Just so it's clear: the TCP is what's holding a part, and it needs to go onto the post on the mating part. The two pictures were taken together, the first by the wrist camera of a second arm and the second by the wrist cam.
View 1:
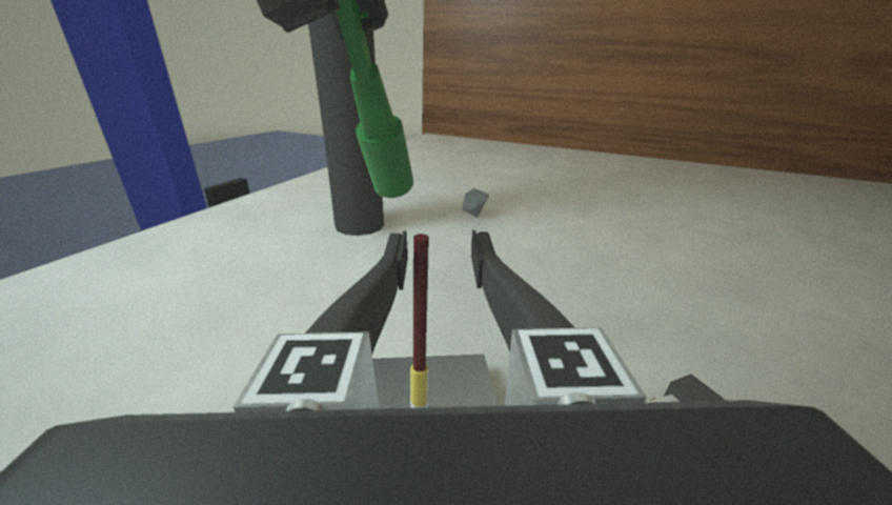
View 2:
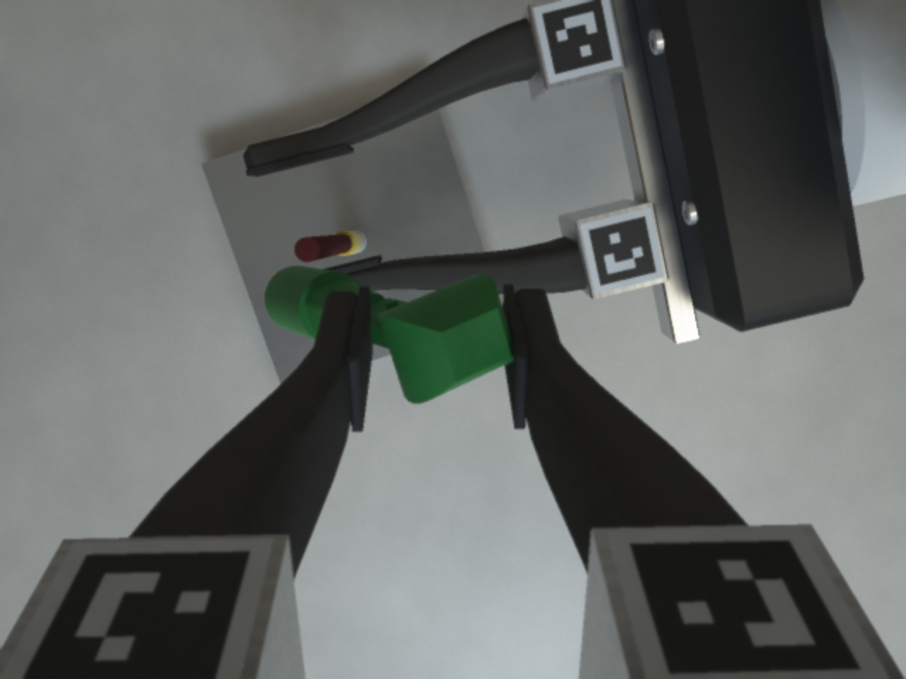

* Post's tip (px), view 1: (421, 236)
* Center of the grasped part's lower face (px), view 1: (394, 184)
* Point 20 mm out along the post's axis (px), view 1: (421, 179)
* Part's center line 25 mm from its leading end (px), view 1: (375, 115)
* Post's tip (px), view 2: (306, 249)
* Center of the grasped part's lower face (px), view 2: (295, 297)
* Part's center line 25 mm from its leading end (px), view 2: (342, 309)
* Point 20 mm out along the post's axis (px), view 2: (289, 252)
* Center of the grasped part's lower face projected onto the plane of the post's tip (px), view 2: (310, 291)
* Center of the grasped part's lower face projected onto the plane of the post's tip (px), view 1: (395, 234)
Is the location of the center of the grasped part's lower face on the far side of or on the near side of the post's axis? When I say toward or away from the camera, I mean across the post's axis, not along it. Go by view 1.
Far side
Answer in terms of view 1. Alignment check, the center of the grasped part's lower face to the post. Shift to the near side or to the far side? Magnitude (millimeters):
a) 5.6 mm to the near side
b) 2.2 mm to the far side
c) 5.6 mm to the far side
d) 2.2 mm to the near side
d
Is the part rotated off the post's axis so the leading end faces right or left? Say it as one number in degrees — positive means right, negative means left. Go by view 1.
+9
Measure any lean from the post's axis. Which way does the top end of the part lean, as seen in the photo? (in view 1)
Left
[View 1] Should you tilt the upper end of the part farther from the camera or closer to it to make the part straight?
farther
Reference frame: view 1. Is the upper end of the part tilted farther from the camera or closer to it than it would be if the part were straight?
closer
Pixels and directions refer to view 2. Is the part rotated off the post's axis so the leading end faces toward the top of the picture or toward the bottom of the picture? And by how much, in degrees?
Up, 1°
